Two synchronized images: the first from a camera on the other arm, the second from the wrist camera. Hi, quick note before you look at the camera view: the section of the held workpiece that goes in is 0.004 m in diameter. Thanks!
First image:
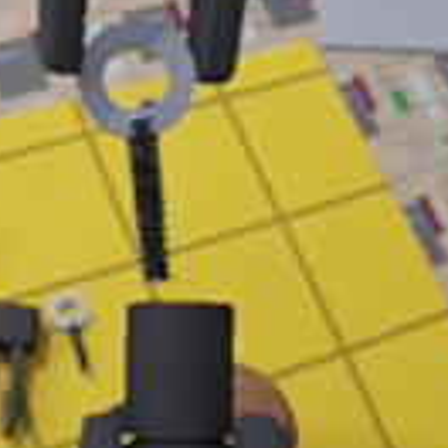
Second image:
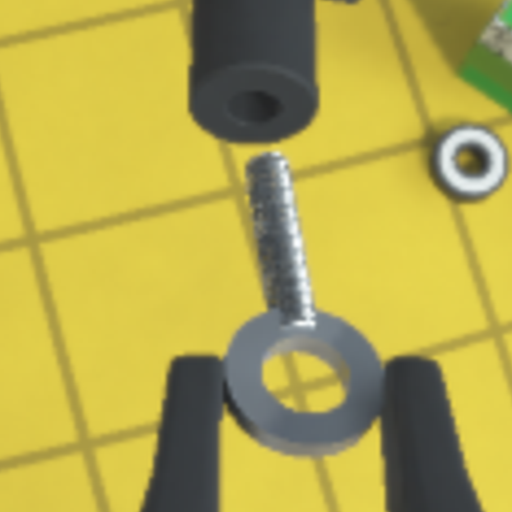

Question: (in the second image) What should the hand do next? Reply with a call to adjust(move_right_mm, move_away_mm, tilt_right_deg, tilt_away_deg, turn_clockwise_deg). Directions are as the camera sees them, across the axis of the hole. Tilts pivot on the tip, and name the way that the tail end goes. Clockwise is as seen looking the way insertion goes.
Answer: adjust(-1.1, -4.9, -7, 1, 0)
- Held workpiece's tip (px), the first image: (157, 283)
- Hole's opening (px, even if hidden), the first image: (180, 303)
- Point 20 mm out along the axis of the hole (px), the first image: (181, 113)
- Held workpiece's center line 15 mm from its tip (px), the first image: (143, 145)
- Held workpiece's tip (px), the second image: (266, 165)
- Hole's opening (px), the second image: (253, 109)
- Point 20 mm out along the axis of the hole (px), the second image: (252, 305)
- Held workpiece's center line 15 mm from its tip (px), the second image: (290, 306)
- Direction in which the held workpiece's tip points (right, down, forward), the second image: [-0.09, -0.66, 0.74]
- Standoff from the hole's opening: 2.4 mm
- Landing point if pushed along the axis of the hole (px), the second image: (266, 144)
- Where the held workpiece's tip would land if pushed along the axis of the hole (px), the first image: (157, 305)
